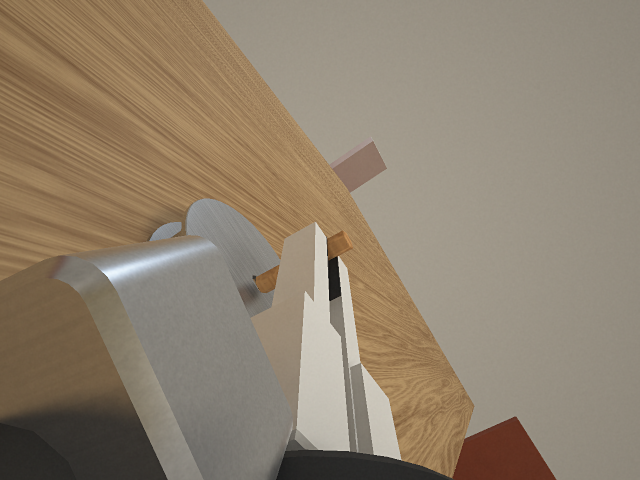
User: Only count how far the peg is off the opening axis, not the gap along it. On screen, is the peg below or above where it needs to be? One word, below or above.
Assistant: below
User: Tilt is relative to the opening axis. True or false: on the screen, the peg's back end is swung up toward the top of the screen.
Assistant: False
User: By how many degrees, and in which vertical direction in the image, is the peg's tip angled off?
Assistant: 4.0° up
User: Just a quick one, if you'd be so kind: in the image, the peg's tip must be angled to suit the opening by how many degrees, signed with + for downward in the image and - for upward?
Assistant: +4.0°
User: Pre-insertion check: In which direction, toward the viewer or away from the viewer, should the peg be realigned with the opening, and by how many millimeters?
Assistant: Away from the viewer, 5.0 mm
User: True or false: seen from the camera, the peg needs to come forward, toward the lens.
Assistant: False
